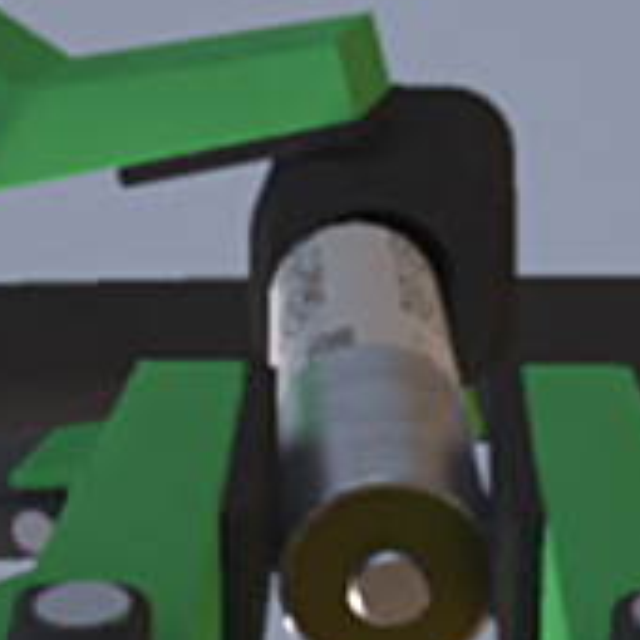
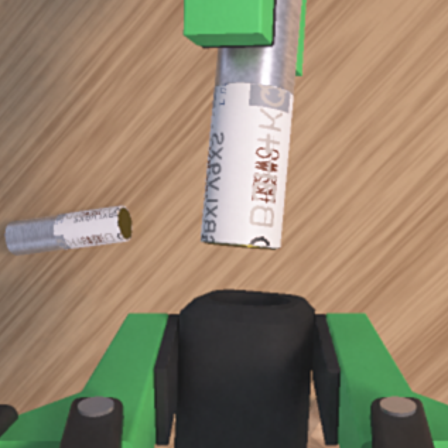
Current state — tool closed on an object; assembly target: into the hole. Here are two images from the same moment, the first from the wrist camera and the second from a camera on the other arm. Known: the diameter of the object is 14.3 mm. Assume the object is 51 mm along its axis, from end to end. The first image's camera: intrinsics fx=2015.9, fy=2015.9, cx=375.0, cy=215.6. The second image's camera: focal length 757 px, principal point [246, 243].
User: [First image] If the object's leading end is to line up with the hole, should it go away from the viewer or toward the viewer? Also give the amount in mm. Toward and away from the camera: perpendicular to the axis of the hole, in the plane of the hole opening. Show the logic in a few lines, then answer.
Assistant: The first image: tip at [353, 301], hole at [374, 286]
The second image: tip at [240, 246], hole at [249, 298]
Let g be the gap along the axis, d the offset away from the first image's camera, and s the offset to the right in the first image
s ≈ -1.6 mm
In the first image it looks 1.6 mm out along the axis: 0.34 g + 0.94 d + 0.01 s = 1.6
In the second image it looks 9.2 mm out along the axis: 0.99 g - 0.06 d + 0.14 s = 9.2
Solving: g = 9.4 mm, d = -1.7 mm
=> away, 1.7 mm
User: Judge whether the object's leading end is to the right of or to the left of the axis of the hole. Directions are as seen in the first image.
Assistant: left
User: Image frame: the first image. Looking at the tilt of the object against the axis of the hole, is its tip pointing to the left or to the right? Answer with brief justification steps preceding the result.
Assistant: Tip at [353, 301]
50 mm back along its center line: [390, 582]
If it were straight, that would be at [299, 575]
The difference has a component of 90.9 px to the right
At about 15.98 px/mm, that's 90.9 / 15.98 = 5.7 mm
Its tail end leans asin(5.7 / 50) = 7° that way, so its tip points to the left
=> left
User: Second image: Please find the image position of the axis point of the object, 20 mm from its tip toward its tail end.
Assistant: [249, 135]
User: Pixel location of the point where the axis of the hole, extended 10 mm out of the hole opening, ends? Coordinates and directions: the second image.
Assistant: [252, 243]
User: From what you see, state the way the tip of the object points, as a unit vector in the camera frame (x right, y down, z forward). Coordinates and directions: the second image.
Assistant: [-0.09, 1.00, -0.03]
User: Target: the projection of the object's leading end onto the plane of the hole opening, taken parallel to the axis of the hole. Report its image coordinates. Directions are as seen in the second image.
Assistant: [237, 298]
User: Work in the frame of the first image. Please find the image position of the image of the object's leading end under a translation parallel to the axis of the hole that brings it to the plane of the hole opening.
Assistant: [361, 265]
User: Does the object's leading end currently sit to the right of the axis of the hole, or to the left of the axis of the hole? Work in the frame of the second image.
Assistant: left
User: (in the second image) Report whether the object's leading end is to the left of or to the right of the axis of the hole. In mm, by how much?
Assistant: left, 2.2 mm
